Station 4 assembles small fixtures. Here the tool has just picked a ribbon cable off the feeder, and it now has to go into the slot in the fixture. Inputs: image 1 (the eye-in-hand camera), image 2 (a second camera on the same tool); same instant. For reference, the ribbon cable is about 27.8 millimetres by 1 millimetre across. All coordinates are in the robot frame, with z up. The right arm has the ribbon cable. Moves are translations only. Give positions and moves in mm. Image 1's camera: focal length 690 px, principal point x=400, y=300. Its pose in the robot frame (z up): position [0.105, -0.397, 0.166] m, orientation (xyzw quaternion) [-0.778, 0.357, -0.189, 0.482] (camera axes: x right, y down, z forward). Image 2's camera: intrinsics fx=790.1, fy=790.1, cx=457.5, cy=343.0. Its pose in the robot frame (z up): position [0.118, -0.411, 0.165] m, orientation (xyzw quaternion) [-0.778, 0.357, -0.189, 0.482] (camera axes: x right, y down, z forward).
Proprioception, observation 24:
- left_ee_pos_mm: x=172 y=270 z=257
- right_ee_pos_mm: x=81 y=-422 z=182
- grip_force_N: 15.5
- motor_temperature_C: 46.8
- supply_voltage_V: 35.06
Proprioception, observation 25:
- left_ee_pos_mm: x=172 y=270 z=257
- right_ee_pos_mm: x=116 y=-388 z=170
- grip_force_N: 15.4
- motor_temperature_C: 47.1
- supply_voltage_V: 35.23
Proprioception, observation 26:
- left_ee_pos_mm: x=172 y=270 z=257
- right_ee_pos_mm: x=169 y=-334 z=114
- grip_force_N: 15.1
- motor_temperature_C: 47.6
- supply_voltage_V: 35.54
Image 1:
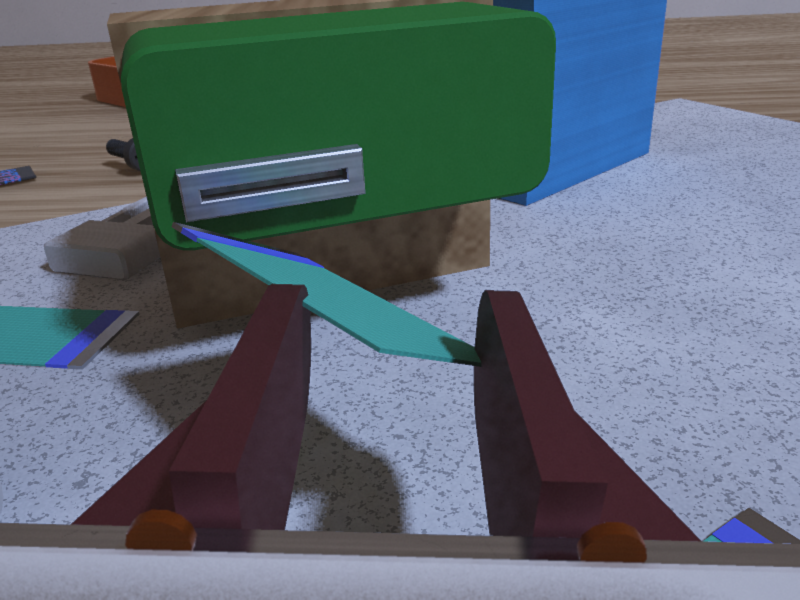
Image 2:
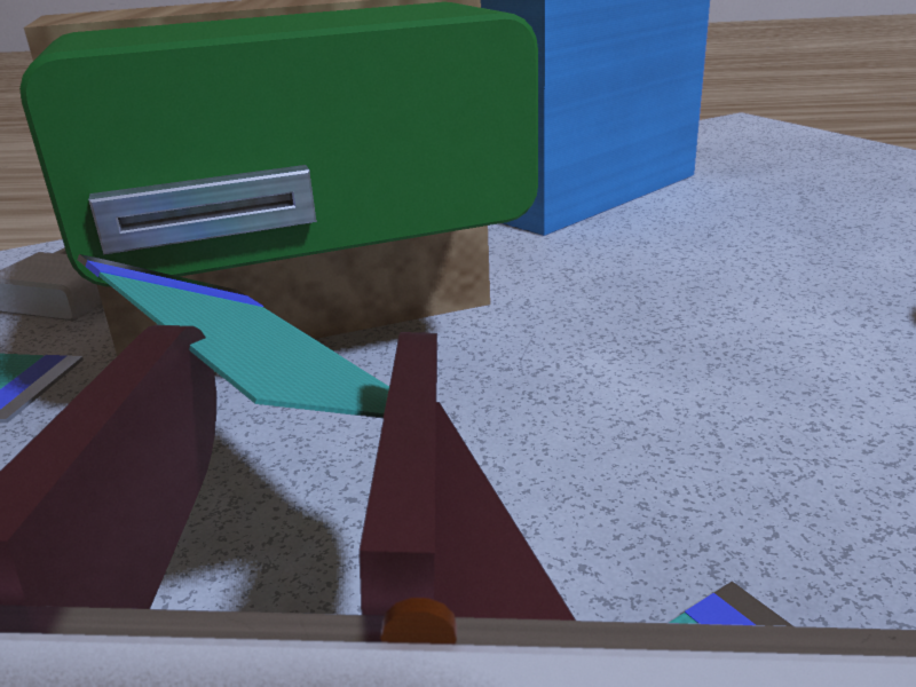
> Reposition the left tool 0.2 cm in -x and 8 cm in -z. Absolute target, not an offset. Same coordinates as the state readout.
x=170 y=270 z=177

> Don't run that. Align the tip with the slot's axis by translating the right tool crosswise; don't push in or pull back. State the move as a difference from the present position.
x=8 y=-4 z=8
